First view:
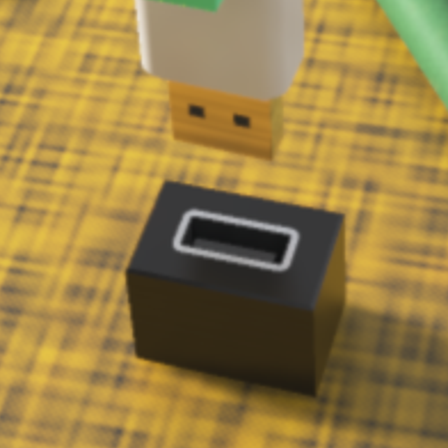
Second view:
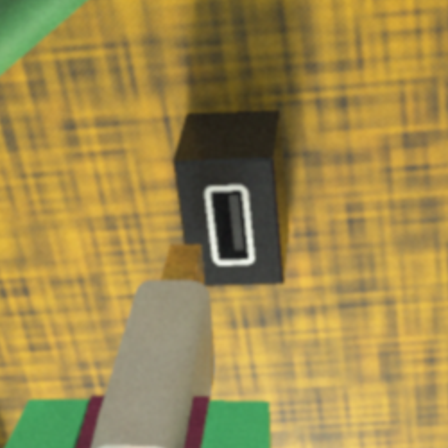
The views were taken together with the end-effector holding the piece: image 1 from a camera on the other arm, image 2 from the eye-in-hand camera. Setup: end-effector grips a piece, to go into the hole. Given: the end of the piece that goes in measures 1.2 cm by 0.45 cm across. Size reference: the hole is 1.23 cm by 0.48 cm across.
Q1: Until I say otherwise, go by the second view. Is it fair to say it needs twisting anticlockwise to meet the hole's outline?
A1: Yes
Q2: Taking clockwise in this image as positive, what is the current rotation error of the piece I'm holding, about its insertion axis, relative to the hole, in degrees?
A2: +3°
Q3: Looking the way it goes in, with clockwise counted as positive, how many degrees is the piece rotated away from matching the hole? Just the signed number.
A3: +3
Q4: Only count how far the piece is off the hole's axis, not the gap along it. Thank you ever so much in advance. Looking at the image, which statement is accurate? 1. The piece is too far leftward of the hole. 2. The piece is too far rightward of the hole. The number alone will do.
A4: 1
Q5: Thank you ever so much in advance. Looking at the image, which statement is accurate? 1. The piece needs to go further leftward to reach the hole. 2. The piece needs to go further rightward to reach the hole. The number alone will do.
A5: 2
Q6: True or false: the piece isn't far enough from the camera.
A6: False
